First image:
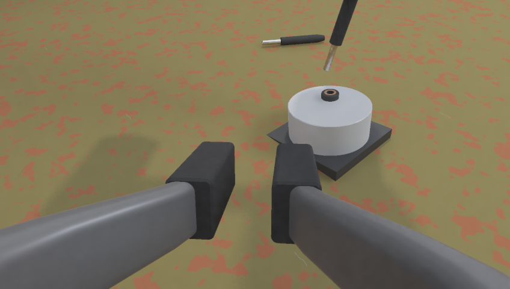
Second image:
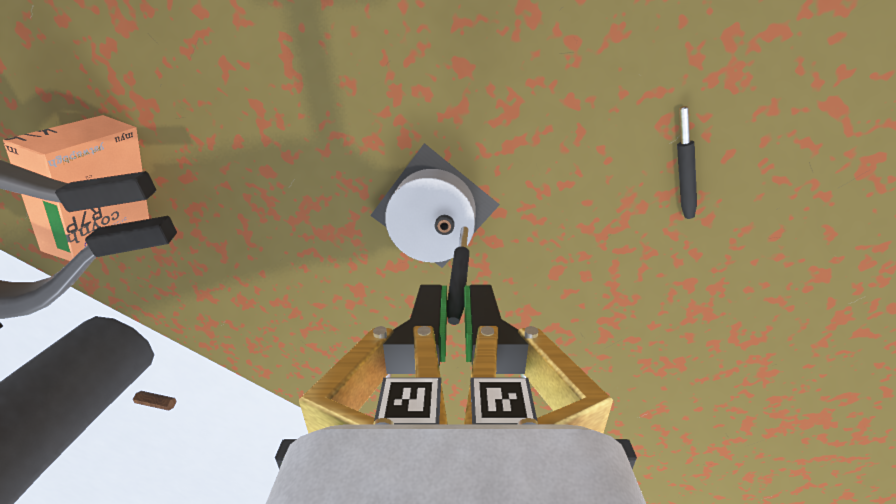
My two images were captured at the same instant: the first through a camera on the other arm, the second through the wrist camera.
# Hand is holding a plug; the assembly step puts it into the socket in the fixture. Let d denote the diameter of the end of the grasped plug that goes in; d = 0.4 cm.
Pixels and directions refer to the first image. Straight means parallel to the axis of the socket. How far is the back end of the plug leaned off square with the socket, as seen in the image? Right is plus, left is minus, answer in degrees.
16.7°
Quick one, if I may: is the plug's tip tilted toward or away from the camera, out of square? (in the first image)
Away
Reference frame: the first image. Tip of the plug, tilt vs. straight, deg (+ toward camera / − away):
-1.6°
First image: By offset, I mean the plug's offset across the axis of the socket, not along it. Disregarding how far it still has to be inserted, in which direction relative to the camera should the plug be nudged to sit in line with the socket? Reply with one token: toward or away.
toward
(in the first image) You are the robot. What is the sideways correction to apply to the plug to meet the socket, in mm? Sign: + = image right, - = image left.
+3.0 mm
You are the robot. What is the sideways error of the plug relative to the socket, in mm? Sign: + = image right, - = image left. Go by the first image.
-3.0 mm
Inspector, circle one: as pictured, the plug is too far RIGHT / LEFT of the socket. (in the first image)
Left
